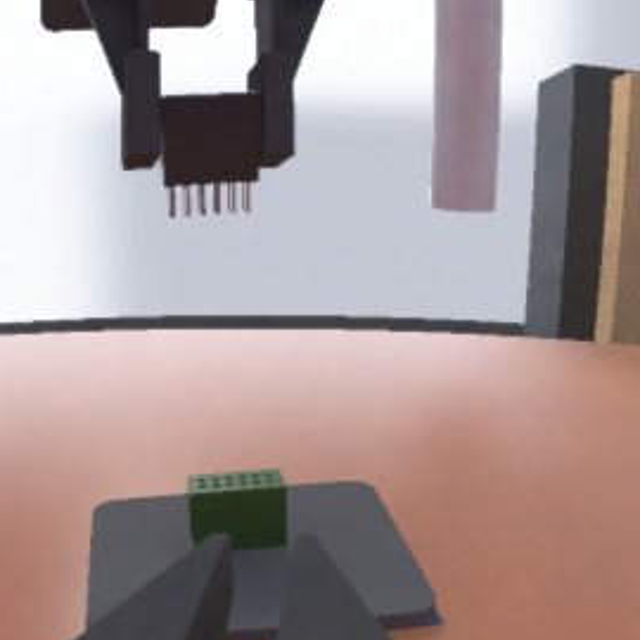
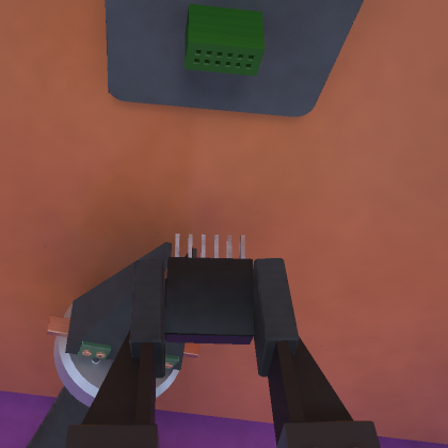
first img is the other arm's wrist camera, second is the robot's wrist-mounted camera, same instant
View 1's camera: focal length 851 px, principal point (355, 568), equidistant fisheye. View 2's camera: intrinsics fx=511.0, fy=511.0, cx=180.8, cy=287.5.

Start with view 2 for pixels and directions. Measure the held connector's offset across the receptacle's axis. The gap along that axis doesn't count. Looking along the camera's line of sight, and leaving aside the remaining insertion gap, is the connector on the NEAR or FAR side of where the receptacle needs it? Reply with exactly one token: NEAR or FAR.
NEAR
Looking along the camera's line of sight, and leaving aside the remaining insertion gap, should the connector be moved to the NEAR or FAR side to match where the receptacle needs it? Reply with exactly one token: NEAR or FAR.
FAR
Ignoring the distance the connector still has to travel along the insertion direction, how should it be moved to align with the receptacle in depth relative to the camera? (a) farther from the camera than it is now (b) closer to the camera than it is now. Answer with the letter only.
a
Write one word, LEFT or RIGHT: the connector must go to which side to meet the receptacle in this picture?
RIGHT
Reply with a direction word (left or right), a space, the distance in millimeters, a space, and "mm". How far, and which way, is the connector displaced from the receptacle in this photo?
left 4.8 mm
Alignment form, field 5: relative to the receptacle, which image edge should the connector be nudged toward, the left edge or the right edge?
Right edge
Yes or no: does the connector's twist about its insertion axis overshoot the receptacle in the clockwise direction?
No
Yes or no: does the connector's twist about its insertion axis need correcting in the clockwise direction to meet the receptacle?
Yes
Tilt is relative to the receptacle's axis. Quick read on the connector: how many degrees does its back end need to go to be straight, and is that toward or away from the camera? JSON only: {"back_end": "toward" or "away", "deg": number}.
{"back_end": "toward", "deg": 2.7}
